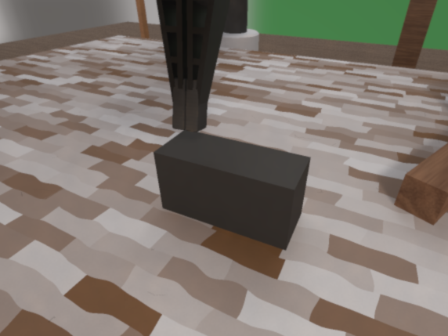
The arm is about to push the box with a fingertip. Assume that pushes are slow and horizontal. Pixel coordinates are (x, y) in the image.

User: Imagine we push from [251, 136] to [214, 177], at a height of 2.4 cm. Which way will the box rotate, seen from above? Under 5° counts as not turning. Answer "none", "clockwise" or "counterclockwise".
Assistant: counterclockwise
